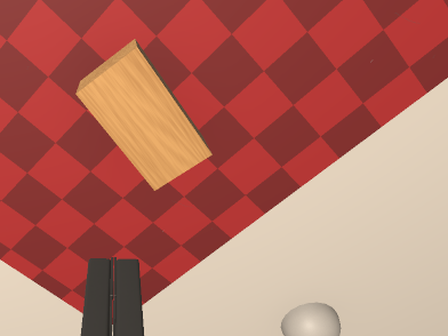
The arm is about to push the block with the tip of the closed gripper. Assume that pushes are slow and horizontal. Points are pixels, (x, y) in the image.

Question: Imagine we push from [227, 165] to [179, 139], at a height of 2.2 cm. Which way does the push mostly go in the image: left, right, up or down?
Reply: left

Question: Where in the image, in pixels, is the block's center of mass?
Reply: [145, 117]

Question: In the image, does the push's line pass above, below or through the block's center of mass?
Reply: Through it

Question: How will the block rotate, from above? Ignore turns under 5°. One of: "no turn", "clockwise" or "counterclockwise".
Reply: no turn
